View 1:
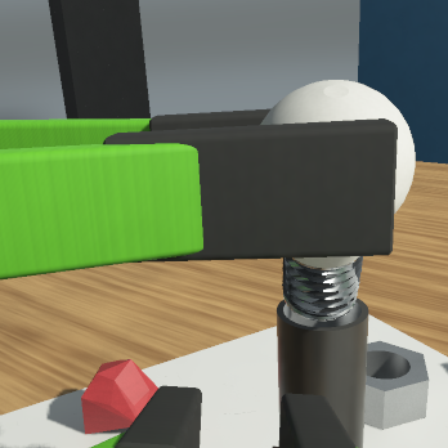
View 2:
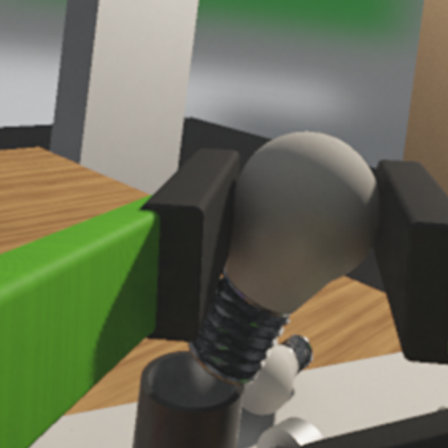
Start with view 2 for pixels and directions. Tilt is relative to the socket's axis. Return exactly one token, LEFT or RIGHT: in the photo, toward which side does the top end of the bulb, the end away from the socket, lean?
RIGHT

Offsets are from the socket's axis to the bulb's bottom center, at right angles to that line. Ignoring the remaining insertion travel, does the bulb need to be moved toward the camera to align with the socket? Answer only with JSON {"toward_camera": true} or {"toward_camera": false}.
{"toward_camera": false}

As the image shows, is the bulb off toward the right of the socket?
Yes
